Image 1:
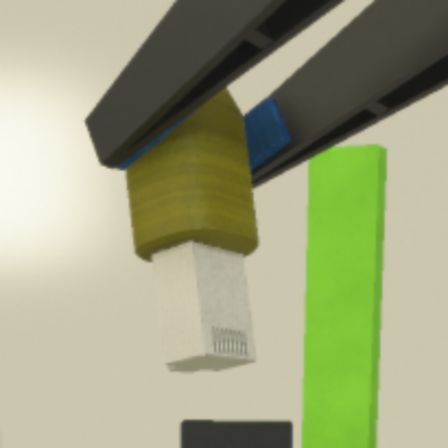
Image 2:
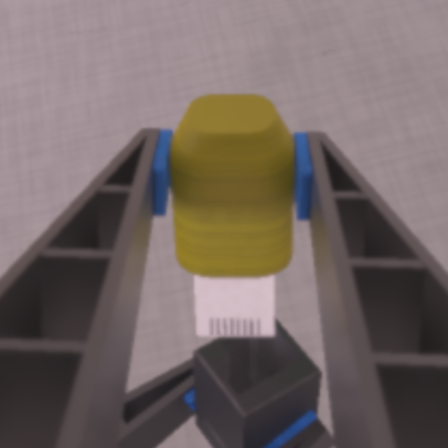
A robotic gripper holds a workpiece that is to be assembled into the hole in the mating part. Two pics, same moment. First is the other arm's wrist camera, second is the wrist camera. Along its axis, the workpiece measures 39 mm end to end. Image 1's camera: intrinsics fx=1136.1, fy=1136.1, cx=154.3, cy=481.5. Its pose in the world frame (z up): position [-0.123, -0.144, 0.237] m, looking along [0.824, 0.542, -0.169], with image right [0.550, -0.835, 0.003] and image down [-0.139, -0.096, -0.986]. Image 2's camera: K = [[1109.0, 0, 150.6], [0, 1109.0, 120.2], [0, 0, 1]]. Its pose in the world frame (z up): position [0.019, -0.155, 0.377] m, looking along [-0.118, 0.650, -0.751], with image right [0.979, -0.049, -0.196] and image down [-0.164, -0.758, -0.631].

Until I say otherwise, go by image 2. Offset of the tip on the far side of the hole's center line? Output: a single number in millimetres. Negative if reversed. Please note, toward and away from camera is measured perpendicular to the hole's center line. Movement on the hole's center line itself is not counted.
1.6
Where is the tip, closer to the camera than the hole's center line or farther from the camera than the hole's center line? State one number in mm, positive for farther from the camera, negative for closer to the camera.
1.6
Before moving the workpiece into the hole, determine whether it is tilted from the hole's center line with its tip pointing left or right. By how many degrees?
Right, 2°
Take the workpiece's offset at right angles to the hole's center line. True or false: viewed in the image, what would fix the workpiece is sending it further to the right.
True
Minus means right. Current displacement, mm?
3.5 mm
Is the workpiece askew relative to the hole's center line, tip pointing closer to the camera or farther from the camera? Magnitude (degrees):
Closer, 8°
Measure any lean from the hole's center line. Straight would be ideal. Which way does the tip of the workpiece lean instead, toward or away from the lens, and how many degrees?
Toward the lens, 8°
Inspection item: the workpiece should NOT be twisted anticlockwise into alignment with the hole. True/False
False
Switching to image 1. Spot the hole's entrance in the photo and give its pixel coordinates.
[236, 424]
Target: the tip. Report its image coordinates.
[211, 364]
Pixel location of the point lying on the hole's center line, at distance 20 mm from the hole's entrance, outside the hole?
[238, 273]
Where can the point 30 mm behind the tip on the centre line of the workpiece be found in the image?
[184, 143]
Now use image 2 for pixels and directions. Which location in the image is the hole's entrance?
[257, 359]
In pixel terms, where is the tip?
[235, 321]
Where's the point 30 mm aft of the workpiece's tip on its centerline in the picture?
[232, 167]
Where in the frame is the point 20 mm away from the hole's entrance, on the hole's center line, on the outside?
[260, 281]
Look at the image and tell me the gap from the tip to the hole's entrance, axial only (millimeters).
7.8 mm
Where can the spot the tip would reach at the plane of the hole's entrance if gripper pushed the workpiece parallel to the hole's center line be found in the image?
[234, 350]
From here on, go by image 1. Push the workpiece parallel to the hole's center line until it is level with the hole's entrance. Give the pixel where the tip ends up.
[210, 422]
